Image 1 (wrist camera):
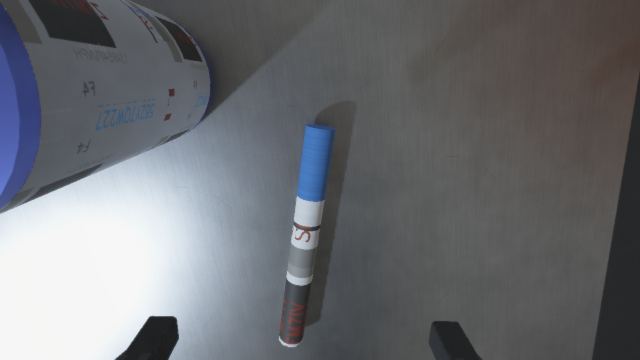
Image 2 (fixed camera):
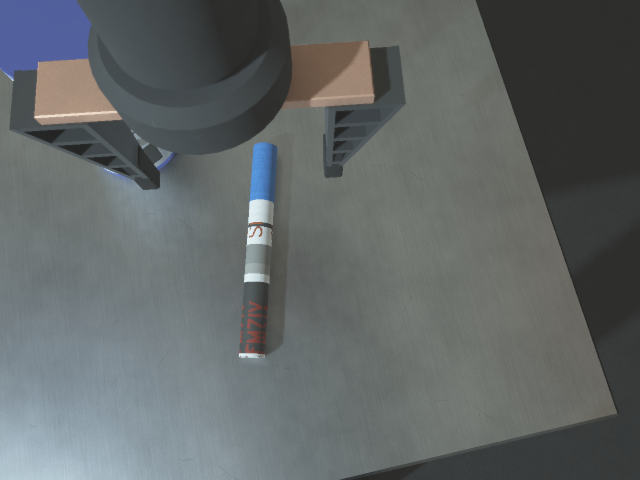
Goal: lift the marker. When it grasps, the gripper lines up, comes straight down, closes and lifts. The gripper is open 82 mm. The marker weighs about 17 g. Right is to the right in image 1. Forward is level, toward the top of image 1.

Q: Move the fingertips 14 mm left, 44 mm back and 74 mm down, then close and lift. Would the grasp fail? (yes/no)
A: yes
